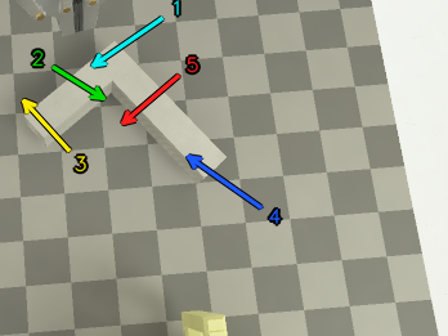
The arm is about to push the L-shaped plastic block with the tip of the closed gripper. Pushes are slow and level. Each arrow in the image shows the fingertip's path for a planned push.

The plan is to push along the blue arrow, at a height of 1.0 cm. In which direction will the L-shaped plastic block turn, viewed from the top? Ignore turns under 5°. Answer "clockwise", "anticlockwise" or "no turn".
no turn
